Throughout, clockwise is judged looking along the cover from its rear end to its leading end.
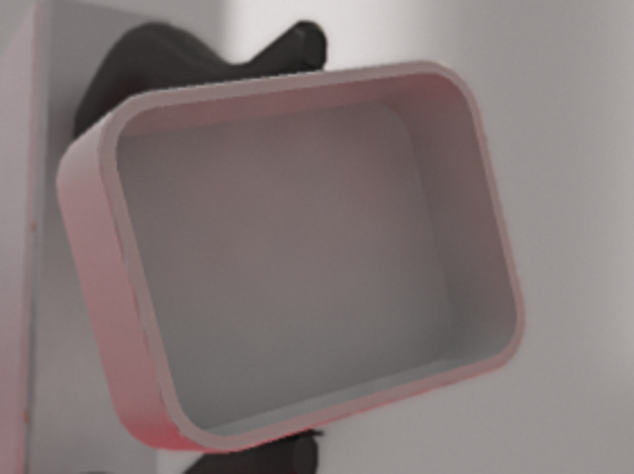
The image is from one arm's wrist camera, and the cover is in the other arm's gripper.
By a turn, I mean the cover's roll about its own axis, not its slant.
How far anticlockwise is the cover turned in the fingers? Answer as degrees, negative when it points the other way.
-17.0
